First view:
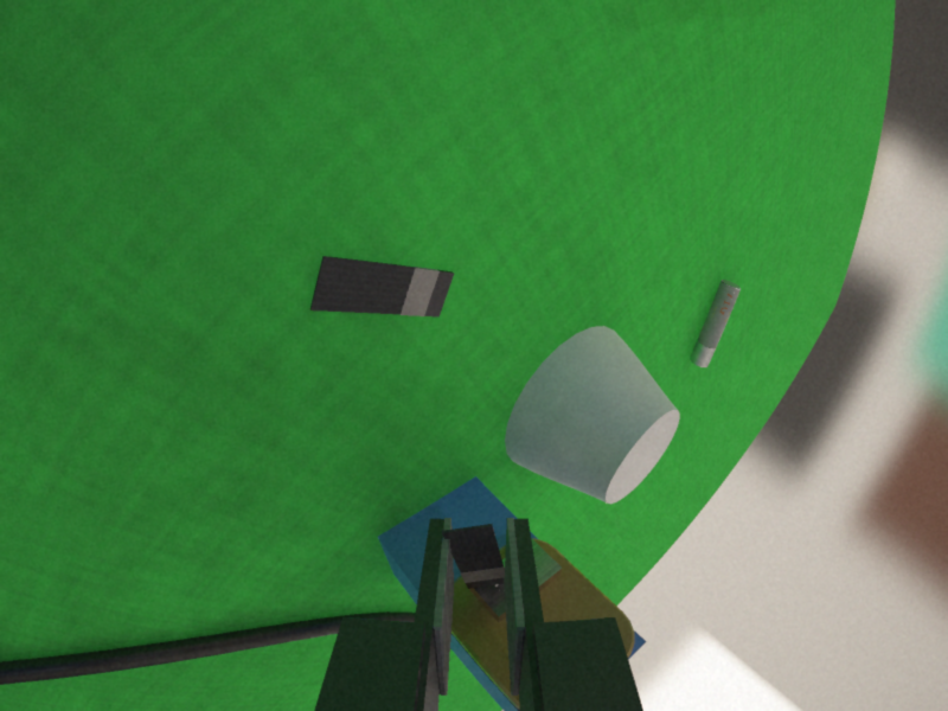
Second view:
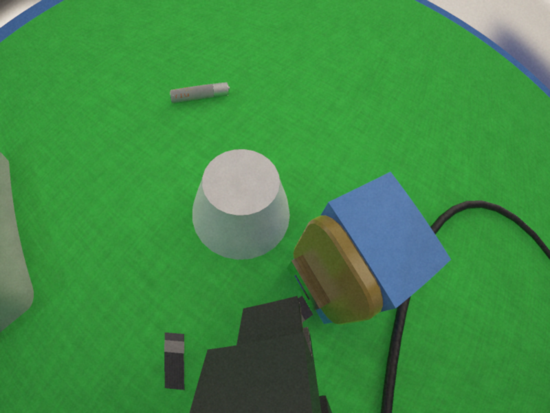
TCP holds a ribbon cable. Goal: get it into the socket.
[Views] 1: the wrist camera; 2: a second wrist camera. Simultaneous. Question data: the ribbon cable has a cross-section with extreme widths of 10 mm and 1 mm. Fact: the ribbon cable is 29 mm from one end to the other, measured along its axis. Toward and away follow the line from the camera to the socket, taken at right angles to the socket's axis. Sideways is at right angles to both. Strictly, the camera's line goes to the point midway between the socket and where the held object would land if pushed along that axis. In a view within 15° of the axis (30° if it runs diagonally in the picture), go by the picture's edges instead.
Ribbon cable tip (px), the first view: (487, 584)
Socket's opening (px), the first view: (516, 576)
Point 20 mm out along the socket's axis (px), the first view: (519, 540)
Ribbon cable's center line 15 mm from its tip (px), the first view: (478, 559)
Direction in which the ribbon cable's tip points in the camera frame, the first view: [0.16, 0.76, 0.63]
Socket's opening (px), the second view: (302, 287)
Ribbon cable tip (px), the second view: (307, 305)
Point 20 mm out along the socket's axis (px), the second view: (256, 311)
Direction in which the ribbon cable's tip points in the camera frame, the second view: [0.82, -0.50, 0.27]
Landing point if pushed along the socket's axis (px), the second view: (310, 303)
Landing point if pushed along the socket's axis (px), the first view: (487, 586)
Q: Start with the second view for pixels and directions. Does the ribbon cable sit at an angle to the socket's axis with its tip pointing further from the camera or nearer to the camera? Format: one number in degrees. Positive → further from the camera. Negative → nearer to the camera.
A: -5
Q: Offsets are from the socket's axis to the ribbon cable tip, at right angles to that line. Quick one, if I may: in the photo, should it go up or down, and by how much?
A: Up, 7.2 mm
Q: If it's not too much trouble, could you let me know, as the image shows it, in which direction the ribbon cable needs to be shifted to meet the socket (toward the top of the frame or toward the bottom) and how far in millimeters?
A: Toward the top of the frame, 7.2 mm
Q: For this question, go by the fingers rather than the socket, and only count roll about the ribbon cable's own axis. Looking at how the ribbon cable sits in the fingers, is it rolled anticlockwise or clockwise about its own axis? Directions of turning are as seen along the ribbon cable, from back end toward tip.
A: Anticlockwise
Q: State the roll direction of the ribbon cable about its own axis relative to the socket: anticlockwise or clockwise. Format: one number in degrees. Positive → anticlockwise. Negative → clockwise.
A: -33
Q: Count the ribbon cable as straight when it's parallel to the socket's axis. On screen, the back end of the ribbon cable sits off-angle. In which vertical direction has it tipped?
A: Down
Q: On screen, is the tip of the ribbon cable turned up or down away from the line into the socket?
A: up
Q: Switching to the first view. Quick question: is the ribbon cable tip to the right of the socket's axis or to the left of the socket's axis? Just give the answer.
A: Left
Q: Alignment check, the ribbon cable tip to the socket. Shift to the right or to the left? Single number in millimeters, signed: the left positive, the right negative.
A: -6.9
